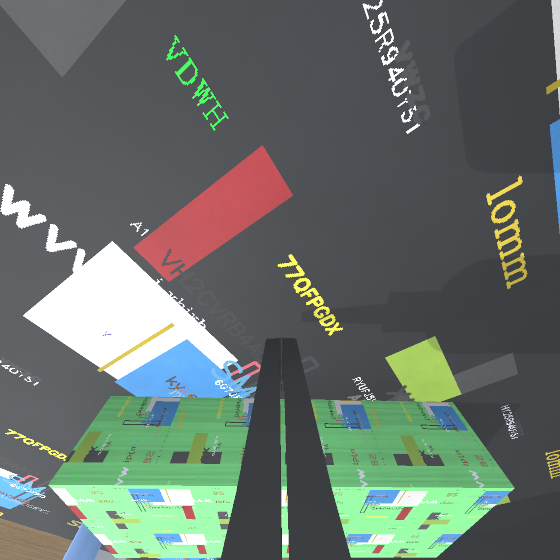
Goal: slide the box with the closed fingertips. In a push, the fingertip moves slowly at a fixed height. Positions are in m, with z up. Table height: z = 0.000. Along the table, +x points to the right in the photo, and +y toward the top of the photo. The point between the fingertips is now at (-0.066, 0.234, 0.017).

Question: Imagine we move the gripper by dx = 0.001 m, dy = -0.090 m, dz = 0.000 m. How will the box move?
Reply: It slides along with almost no turn.

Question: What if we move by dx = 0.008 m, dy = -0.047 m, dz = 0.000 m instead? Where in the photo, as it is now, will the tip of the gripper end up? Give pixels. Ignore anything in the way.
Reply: (295, 410)
